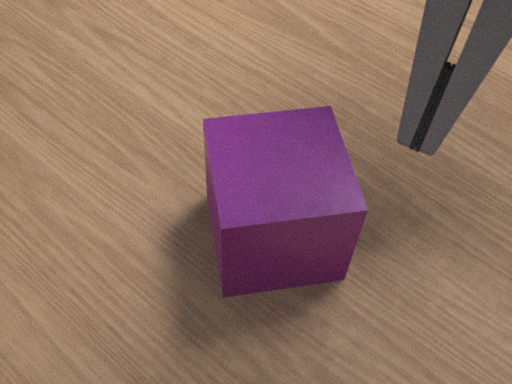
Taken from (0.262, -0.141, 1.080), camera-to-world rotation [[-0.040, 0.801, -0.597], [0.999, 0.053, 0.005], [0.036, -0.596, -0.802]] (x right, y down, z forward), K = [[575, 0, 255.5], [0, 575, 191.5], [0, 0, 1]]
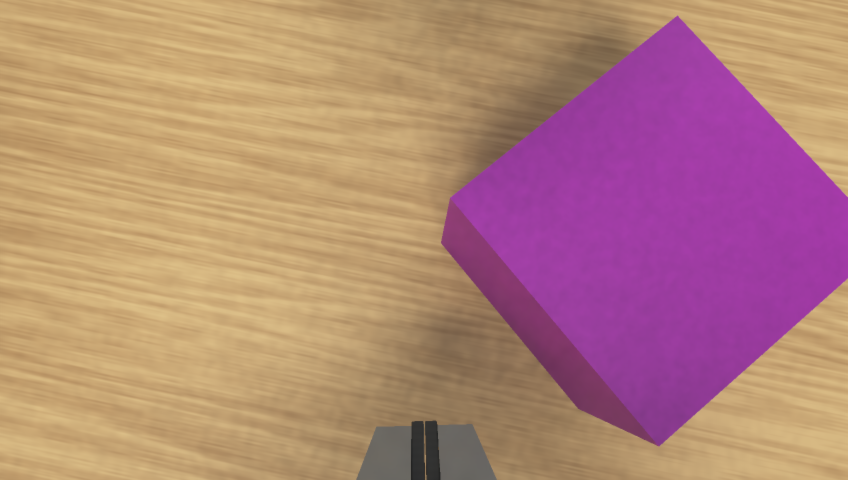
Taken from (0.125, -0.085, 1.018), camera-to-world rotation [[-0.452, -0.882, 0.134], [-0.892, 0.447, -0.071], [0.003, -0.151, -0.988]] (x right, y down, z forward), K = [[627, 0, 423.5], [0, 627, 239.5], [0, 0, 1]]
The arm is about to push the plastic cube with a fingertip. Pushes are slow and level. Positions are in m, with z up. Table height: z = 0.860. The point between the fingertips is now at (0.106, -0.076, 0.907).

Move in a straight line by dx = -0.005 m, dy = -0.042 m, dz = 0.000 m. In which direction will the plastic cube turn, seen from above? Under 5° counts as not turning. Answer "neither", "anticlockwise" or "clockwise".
anticlockwise

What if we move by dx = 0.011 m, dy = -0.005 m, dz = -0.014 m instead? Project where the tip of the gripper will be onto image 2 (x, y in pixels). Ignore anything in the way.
(420, 382)

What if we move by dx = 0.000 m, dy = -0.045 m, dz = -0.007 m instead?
(641, 338)

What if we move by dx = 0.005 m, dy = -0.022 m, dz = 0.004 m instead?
(530, 375)

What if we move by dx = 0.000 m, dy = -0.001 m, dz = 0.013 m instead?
(431, 473)

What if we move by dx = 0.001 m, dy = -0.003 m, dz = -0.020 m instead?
(436, 425)

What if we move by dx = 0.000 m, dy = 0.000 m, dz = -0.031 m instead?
(424, 431)
